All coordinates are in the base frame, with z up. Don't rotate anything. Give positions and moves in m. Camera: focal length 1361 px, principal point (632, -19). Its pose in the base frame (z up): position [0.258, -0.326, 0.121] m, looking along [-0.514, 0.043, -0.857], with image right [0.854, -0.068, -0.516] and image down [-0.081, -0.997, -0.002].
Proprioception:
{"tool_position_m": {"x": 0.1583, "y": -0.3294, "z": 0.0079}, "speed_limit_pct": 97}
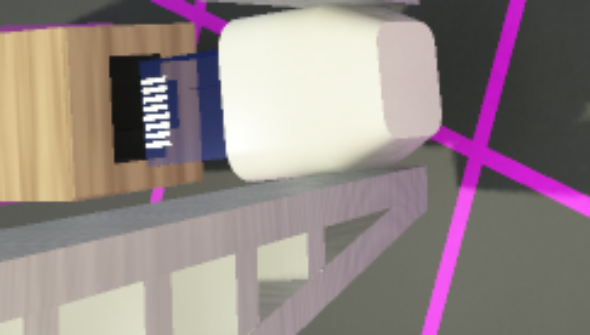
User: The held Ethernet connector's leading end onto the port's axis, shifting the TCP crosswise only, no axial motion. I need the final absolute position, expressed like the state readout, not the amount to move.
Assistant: {"x": 0.1583, "y": -0.3287, "z": 0.0052}
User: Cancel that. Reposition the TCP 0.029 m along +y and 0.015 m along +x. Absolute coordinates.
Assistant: {"x": 0.1733, "y": -0.3004, "z": 0.0079}
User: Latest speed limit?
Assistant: 97%
